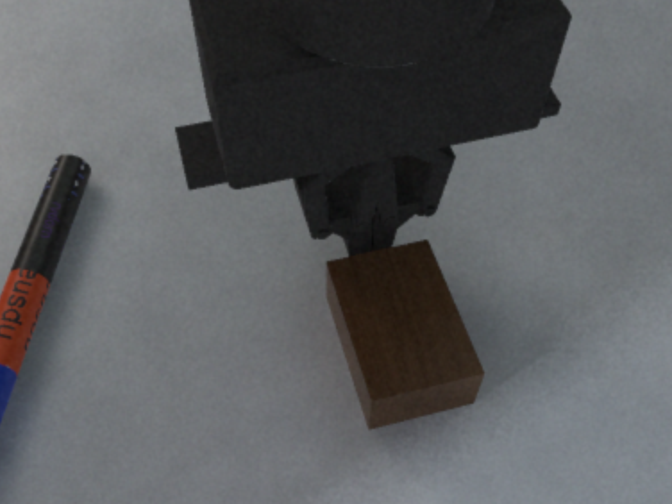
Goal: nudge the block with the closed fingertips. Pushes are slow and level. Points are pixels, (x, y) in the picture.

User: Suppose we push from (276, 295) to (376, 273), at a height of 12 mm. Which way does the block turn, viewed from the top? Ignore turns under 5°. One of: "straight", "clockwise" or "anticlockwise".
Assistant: clockwise

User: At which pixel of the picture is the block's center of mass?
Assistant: (399, 331)

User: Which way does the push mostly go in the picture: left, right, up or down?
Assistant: right
